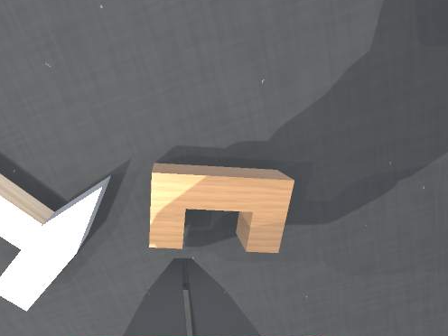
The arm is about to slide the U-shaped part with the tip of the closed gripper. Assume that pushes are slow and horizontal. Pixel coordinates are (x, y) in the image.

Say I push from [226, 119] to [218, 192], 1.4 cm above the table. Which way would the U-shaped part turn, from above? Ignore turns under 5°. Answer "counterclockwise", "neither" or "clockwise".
neither
